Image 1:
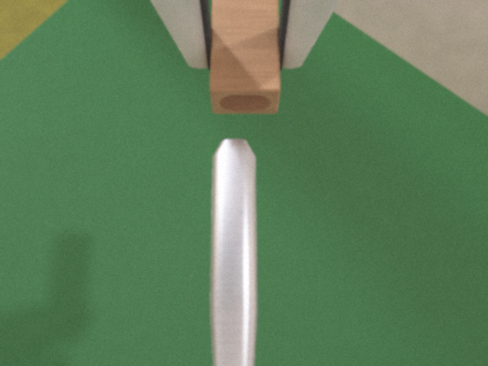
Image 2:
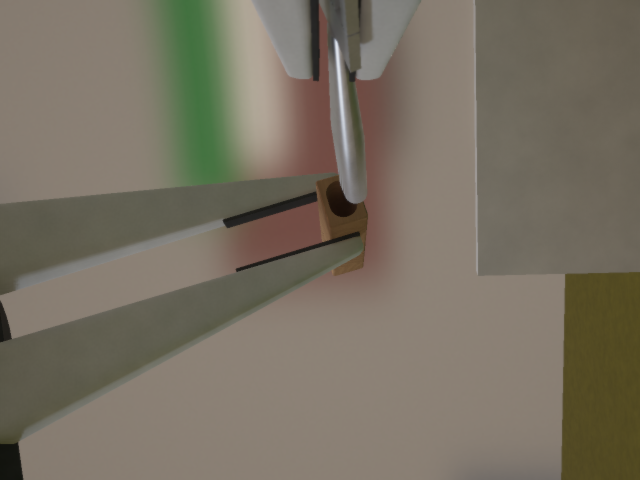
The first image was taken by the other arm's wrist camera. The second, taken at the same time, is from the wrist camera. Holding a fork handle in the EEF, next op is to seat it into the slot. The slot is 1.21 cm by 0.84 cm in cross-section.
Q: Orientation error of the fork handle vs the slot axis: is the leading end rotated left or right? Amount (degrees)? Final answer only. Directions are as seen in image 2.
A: right, 3 degrees
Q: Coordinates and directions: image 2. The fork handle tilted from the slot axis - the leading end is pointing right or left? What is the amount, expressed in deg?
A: right, 3 degrees
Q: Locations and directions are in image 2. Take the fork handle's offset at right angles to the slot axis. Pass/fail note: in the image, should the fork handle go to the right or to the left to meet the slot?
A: To the left
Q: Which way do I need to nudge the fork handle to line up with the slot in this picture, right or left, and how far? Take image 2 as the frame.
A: Left, 3.7 mm
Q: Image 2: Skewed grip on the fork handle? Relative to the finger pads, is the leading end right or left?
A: right
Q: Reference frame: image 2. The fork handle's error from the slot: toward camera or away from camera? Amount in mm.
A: Toward camera, 1.6 mm.
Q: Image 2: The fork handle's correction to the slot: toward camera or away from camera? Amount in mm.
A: Away from camera, 1.6 mm.
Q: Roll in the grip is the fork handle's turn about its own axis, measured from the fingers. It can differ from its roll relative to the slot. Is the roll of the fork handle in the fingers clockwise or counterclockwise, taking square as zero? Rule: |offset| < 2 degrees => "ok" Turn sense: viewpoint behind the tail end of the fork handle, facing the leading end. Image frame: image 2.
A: counterclockwise
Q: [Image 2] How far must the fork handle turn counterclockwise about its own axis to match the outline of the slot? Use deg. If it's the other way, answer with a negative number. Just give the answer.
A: -4
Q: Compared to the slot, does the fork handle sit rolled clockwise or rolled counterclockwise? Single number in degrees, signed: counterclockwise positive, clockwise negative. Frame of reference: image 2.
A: 4
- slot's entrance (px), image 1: [245, 103]
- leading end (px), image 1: [233, 142]
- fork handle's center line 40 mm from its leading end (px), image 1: [233, 317]
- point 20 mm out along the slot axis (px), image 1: [245, 184]
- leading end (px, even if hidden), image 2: [354, 192]
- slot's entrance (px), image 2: [341, 198]
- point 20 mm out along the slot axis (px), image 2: [341, 171]
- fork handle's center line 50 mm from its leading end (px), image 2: [344, 105]
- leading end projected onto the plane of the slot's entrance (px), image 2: [353, 203]
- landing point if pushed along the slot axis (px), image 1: [234, 108]
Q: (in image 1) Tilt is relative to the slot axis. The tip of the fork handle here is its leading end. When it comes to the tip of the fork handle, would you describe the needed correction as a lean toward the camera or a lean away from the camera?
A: Toward
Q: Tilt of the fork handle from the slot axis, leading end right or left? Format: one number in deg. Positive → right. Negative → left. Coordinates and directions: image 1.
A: 0
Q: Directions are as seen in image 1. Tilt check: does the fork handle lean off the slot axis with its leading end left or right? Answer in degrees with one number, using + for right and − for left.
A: 0
